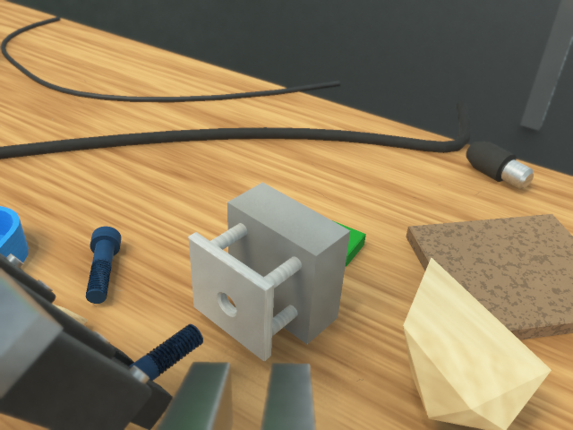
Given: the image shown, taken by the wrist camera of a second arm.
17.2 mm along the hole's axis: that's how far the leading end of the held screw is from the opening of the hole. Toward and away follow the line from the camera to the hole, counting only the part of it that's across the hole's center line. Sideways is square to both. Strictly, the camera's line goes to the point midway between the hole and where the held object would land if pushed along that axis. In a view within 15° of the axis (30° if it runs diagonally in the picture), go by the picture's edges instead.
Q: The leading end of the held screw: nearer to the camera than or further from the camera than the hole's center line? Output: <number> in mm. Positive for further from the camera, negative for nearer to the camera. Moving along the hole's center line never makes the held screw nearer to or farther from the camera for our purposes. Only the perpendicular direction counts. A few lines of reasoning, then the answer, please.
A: Tip at (195, 333), hole at (226, 304)
Gap along the axis ≈ 17.2 mm
Pushed straight in, it lands at (234, 305)
Its miss has a component of 5.3 px nearer to the camera
Scale that way ≈ 1.37 px/mm
Offset = 5.3 / 1.37 = 3.9 mm
So: -3.9
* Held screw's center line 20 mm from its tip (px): (145, 370)
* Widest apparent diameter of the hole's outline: 24 px
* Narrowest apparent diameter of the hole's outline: 11 px
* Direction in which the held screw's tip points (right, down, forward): [0.67, -0.43, 0.61]
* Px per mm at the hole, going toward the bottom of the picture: 2.9
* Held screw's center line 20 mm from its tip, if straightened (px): (145, 370)
